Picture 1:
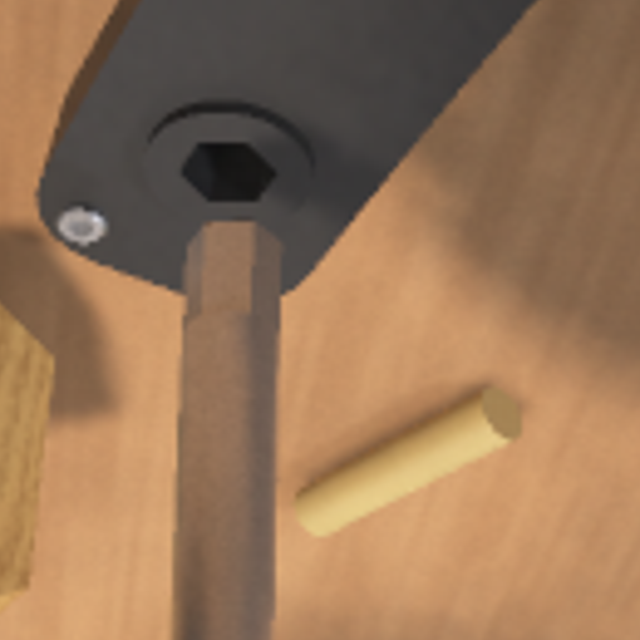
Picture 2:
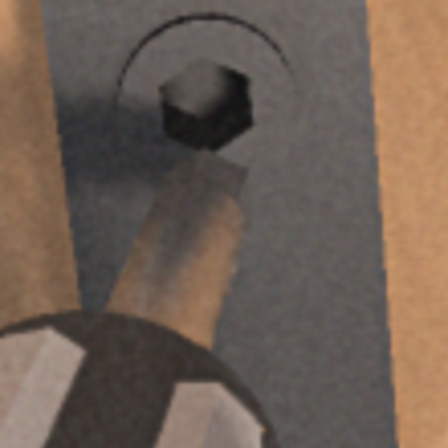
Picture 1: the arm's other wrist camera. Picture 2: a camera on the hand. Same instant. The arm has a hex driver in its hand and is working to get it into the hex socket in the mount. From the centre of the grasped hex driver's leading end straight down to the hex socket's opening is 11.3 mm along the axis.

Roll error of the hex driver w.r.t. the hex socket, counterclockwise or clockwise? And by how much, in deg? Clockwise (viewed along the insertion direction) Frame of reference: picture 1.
0°
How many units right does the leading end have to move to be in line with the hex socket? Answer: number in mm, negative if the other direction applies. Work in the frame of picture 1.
-1.8
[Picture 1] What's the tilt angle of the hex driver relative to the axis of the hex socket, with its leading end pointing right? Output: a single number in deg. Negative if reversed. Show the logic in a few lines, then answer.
Leading end at (234, 240)
30 mm back along its center line: (224, 549)
If it were straight, that would be at (178, 518)
The difference has a component of 51.6 px right
At about 12.98 px/mm, that's 51.6 / 12.98 = 4.0 mm
Its rear end leans asin(4.0 / 30) = 8° that way, so its leading end points left
Answer: -8
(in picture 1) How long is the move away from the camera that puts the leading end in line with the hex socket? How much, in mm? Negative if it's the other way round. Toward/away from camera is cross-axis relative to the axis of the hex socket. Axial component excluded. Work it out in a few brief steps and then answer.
Picture 1: leading end at (234, 240), hex socket at (227, 172)
Picture 2: leading end at (209, 194), hex socket at (206, 106)
Let g be the gap along the axis, d the offset away from picture 1's camera, and s the offset to the right in picture 1
s ≈ 1.8 mm
In picture 1 it looks 5.7 mm out along the axis: 0.71 g + 0.71 d = 5.7
In picture 2 it looks 7.0 mm out along the axis: 0.33 g - 0.93 d + 0.19 s = 7.0
Solving: g = 11.2 mm, d = -3.2 mm
Answer: 3.2
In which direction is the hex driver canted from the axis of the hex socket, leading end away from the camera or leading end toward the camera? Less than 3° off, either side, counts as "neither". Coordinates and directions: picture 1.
toward
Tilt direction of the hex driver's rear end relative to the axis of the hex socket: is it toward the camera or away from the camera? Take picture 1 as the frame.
away
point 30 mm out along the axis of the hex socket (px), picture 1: (174, 425)
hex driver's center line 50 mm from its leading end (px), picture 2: (125, 415)
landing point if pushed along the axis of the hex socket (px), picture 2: (201, 147)
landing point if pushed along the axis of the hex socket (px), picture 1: (253, 152)
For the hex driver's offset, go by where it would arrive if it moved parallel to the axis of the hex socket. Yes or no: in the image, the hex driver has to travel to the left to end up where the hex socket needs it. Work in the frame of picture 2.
No
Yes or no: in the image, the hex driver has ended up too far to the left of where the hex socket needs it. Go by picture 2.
Yes
